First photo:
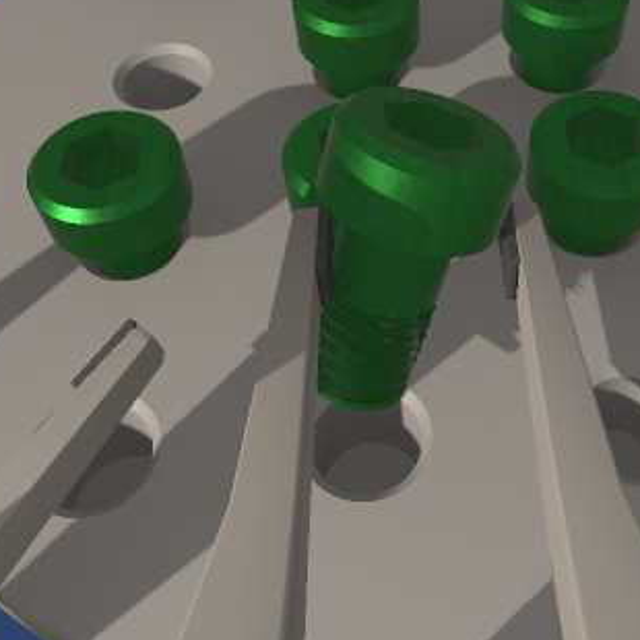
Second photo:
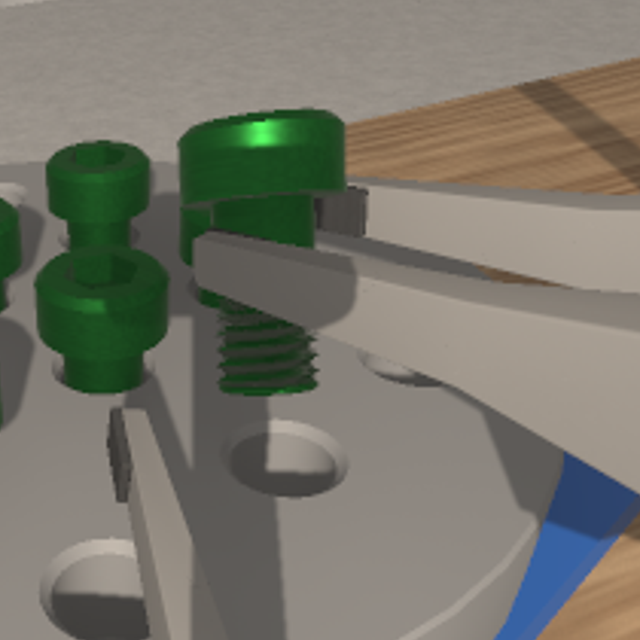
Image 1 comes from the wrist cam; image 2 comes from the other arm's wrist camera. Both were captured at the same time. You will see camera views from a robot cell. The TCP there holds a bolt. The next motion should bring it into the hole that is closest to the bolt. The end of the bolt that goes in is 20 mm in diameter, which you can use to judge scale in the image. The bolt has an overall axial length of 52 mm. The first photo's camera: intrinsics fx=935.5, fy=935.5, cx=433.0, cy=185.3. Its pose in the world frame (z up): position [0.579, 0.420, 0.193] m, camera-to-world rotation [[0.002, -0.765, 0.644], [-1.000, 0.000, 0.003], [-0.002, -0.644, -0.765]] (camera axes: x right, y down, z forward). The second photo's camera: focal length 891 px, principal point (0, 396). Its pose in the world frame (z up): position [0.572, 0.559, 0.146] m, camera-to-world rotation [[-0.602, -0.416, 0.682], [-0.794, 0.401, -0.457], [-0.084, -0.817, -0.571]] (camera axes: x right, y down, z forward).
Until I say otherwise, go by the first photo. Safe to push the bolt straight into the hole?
No. Swing the bolt's top 20° left and 19° towards the camera, pivoting on its tip. Move the bolt 1 mm right and 5 mm towards the camera. Then push it straight in.
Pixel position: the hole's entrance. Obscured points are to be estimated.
(365, 436)
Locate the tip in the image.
(353, 375)
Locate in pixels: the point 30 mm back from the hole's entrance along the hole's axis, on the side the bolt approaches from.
(355, 357)
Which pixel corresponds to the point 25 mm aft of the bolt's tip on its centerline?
(389, 263)
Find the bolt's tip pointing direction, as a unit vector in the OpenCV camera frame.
[-0.28, 0.85, 0.44]
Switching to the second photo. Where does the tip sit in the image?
(267, 389)
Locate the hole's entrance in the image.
(283, 456)
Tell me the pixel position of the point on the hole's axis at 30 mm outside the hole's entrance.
(299, 332)
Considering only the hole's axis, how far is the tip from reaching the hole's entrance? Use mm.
15 mm
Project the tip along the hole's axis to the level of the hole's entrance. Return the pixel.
(261, 449)
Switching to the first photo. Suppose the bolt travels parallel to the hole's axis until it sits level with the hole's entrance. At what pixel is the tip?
(359, 415)
